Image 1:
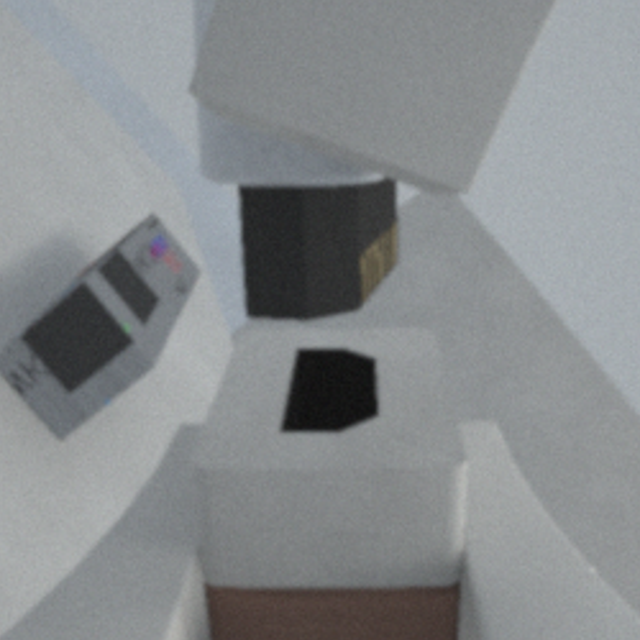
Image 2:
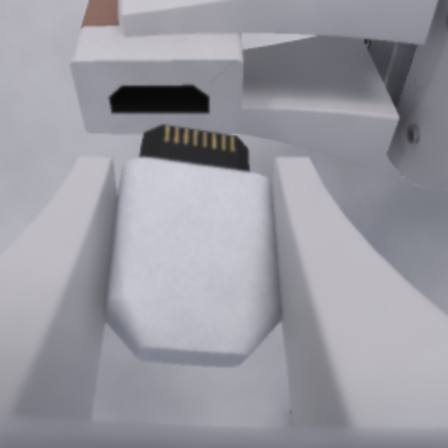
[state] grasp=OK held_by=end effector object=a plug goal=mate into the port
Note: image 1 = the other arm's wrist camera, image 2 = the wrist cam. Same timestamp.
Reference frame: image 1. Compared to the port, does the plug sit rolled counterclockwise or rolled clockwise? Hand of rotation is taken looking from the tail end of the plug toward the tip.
Clockwise
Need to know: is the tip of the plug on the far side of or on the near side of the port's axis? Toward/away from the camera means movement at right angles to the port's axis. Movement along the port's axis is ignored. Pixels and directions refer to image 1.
Near side
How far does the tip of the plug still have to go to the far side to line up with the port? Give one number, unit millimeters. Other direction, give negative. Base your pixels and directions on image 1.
8
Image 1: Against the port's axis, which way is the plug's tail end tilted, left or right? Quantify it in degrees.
Left, 1°
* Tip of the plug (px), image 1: (334, 284)
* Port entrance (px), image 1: (333, 385)
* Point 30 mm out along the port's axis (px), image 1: (328, 56)
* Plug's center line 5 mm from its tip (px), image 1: (332, 223)
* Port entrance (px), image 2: (158, 99)
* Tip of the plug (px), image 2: (195, 142)
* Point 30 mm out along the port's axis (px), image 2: (148, 225)
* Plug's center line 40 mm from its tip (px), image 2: (192, 349)
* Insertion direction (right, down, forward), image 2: [-0.02, -0.71, 0.70]
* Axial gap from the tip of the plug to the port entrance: 12 mm
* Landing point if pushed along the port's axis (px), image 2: (196, 97)
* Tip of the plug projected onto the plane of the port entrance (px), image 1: (337, 419)
